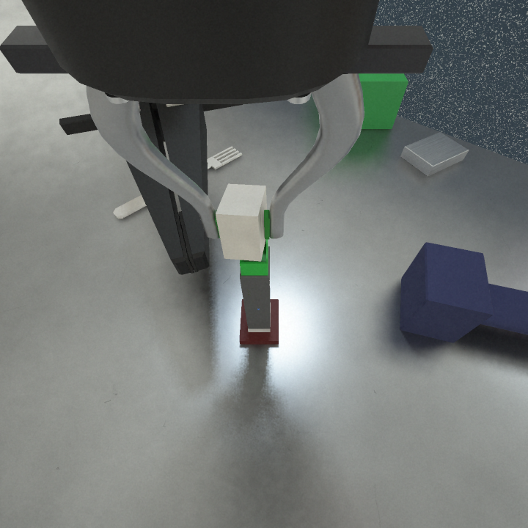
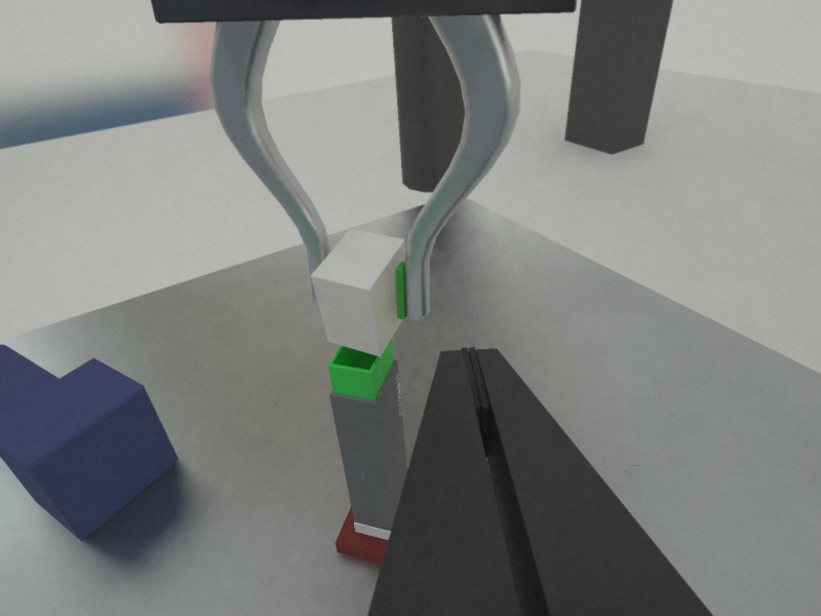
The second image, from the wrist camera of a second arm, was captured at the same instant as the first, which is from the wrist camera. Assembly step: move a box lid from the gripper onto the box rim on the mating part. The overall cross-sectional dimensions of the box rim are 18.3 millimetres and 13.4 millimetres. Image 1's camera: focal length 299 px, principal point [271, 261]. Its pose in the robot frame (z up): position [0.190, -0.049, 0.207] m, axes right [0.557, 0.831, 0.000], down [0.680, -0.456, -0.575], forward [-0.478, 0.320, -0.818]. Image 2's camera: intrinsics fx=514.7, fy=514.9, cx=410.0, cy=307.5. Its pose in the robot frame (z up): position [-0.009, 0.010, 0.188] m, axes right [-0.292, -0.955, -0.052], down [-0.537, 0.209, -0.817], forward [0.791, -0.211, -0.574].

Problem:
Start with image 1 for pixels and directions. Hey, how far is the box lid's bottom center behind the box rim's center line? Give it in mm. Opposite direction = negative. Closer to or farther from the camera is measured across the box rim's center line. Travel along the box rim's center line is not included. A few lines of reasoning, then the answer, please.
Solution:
Image 1: bottom at [247, 244], box rim at [254, 248]
Image 2: bottom at [371, 323], box rim at [360, 349]
Let g be the gap along the axis, d the offset away from image 1's camera, and s the offset to the right in image 1
s ≈ -3.2 mm
In image 1 it looks 2.3 mm out along the axis: 0.61 g + 0.79 d + 0.01 s = 2.3
In image 2 it looks 7.0 mm out along the axis: 0.78 g - 0.59 d + 0.22 s = 7.0
Solving: g = 7.6 mm, d = -3.0 mm
Final answer: -3.0

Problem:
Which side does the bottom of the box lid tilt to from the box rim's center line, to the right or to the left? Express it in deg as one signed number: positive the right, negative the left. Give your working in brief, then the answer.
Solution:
Bottom at [247, 244]
20 mm back along its center line: [243, 208]
If it were straight, that would be at [243, 213]
The difference has a component of 0.3 px to the left
At about 2.41 px/mm, that's 0.3 / 2.41 = 0.1 mm
Its rear end leans asin(0.1 / 20) = 0° that way
Final answer: 0

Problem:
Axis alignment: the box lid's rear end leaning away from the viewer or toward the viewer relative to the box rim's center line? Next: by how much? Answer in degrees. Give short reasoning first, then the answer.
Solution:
Bottom at [247, 244]
20 mm back along its center line: [243, 208]
If it were straight, that would be at [243, 213]
The difference has a component of 5.3 px away from the viewer
At about 1.73 px/mm, that's 5.3 / 1.73 = 3.1 mm
Its rear end leans asin(3.1 / 20) = 9° that way, so its bottom points toward the viewer
Final answer: 9° away

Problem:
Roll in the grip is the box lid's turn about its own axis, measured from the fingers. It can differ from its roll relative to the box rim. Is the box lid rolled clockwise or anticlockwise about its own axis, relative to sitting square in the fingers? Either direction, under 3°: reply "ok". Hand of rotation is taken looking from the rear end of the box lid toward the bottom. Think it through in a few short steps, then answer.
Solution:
Across its bottom, its midline runs from [229, 242] to [264, 245]
Square in the fingers, that would run from [229, 244] to [264, 243]
So it's rolled about 7° clockwise
Final answer: clockwise

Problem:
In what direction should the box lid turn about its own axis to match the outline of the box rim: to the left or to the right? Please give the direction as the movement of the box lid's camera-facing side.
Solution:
right

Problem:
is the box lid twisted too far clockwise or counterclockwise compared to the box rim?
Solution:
clockwise
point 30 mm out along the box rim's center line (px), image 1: [250, 203]
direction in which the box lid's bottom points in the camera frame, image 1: [0.02, 0.69, 0.72]
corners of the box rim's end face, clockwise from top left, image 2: [351, 328], [391, 334], [371, 373], [327, 365]
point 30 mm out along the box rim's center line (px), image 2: [348, 262]
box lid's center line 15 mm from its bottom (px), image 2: [364, 285]
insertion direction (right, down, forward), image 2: [0.05, 0.82, 0.57]
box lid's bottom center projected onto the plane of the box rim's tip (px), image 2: [373, 344]
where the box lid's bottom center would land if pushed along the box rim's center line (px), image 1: [248, 253]
